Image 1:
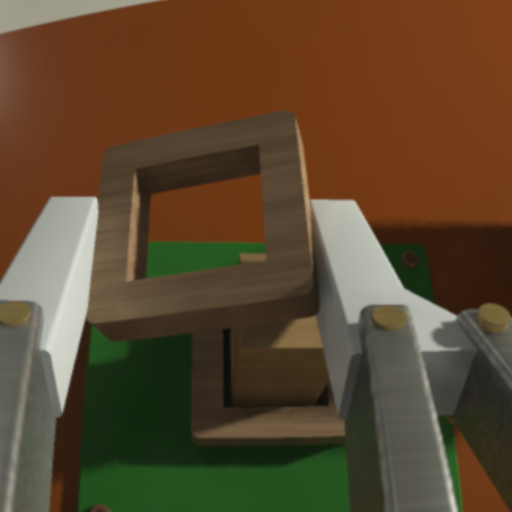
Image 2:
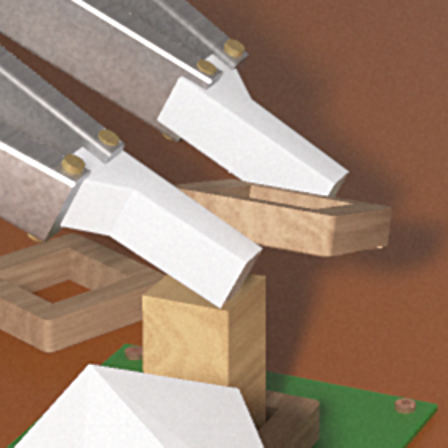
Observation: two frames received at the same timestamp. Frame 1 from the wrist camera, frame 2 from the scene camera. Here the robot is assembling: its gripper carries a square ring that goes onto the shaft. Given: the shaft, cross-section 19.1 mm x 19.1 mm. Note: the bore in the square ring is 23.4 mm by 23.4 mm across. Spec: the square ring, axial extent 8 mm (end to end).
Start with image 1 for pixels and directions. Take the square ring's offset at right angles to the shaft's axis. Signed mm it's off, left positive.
16.8 mm
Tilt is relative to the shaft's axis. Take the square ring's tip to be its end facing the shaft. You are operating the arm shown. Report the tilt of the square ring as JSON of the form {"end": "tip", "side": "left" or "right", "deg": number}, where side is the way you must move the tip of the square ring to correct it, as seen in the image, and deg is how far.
{"end": "tip", "side": "left", "deg": 18}
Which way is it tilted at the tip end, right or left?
right
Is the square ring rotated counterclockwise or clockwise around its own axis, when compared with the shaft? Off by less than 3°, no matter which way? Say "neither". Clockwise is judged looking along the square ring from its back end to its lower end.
neither
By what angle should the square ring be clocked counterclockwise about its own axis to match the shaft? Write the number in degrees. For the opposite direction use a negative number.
-1
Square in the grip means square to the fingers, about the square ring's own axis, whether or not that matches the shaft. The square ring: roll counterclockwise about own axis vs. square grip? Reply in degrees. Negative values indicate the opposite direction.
0
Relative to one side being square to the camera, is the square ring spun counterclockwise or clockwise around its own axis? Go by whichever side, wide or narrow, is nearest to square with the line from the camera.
Clockwise
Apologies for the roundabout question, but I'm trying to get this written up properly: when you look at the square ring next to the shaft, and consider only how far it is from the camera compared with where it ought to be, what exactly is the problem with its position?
It's too far from the camera
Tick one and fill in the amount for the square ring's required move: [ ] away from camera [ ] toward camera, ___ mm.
Toward camera, 6.6 mm
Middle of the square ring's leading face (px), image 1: (208, 235)
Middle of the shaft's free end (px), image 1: (293, 299)
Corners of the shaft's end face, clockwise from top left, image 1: (239, 253), (339, 254), (348, 347), (241, 348)
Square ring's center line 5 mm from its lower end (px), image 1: (200, 220)
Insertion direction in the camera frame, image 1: [-0.03, 0.52, 0.86]
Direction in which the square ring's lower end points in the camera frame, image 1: [0.28, 0.51, 0.82]
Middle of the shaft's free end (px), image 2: (204, 285)
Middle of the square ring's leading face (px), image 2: (276, 236)
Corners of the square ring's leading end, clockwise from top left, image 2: (159, 226), (228, 216), (389, 246), (328, 257)
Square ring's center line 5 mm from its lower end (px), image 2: (279, 212)
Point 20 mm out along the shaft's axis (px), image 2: (204, 195)
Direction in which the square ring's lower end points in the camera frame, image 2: [-0.14, 0.99, 0.03]
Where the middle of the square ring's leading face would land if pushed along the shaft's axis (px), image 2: (276, 265)
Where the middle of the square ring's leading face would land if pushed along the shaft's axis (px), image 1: (208, 254)
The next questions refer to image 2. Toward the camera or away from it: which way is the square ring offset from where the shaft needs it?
Away
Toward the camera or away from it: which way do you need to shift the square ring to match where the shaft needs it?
Toward
